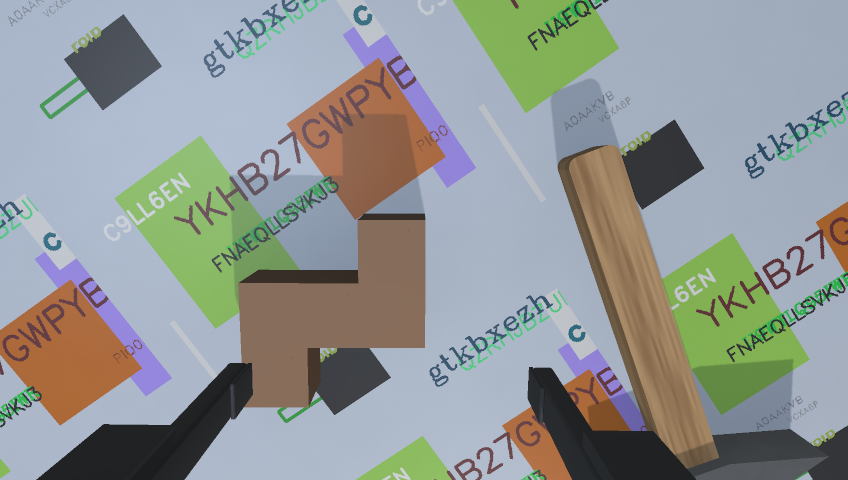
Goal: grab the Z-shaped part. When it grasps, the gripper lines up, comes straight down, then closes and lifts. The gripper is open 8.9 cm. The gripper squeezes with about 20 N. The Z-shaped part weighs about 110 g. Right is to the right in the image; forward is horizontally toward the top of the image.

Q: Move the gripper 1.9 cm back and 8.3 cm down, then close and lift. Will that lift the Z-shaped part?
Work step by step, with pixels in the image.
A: Open fingertips: (307, 347) and (492, 350)
Their height above the table: 1.5 cm
Way in: a finger hits the Z-shaped part at (300, 369).
Answer: No
